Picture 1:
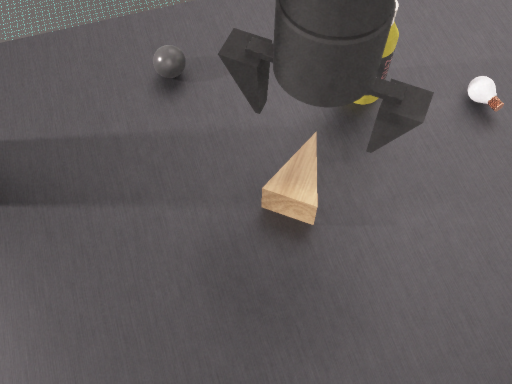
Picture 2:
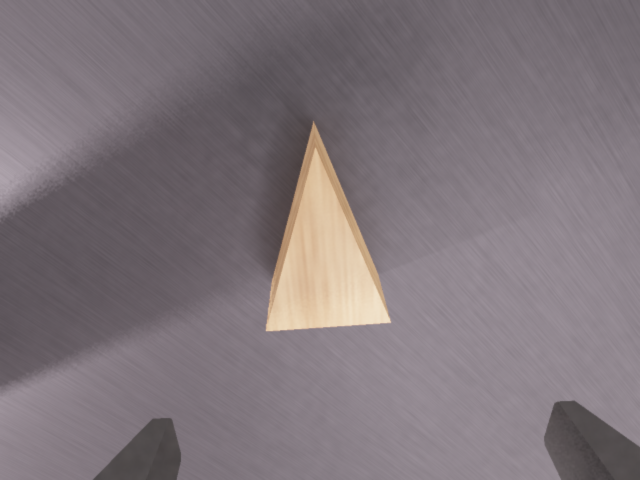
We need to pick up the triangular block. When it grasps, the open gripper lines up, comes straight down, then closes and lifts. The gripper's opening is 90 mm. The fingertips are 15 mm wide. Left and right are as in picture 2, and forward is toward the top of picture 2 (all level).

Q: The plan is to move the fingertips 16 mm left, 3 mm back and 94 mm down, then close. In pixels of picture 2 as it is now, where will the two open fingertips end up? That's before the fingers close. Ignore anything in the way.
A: (196, 253) and (406, 245)

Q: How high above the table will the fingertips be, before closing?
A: 18 mm

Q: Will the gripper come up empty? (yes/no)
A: no
